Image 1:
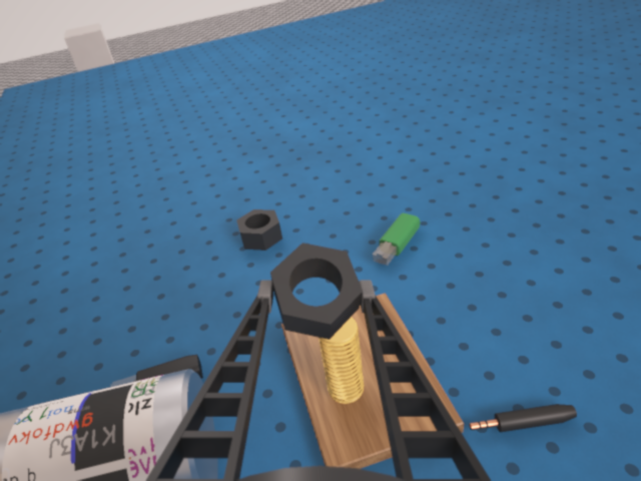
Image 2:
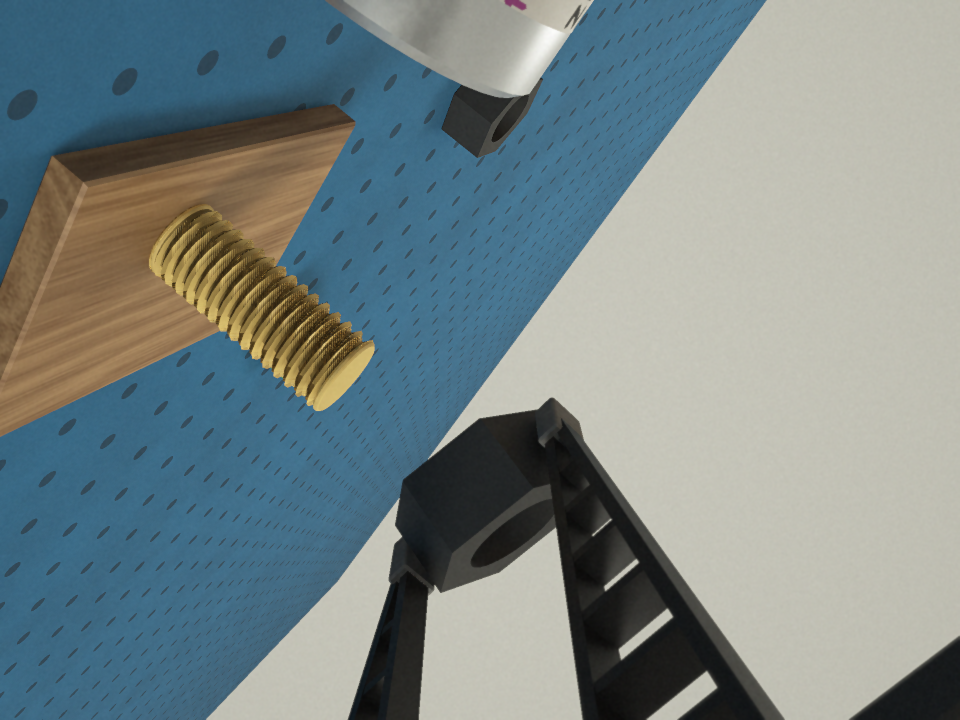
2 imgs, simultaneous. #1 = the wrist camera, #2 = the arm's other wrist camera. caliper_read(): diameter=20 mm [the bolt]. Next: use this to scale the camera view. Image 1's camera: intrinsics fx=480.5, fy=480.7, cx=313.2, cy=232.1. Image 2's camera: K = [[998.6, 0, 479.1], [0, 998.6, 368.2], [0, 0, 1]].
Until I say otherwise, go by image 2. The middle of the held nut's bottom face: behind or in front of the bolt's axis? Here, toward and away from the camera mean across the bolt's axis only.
in front

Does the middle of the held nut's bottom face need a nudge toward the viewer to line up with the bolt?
no

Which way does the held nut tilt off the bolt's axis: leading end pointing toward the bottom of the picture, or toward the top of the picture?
up

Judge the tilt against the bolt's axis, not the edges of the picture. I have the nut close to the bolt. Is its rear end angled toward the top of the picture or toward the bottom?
Bottom

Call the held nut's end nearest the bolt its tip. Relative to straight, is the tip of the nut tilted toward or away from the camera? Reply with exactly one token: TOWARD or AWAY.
AWAY

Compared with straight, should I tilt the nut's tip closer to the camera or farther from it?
Closer to the camera.

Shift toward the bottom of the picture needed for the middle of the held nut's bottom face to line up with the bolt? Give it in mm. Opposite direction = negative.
2.0

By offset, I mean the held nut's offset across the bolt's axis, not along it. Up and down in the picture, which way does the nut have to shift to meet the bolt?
Down
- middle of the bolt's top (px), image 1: [337, 327]
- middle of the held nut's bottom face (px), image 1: [315, 299]
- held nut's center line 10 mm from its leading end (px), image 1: [315, 289]
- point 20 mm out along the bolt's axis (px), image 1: [333, 297]
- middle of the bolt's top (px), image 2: [347, 378]
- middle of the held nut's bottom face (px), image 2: [465, 466]
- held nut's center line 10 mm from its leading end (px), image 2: [494, 505]
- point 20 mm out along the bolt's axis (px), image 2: [417, 438]
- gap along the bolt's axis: 32.5 mm
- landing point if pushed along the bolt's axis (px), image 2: [343, 362]
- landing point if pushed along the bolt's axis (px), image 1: [324, 349]

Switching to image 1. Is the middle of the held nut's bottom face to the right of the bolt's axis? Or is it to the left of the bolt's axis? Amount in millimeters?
7.6 mm left

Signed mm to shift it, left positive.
-7.6 mm
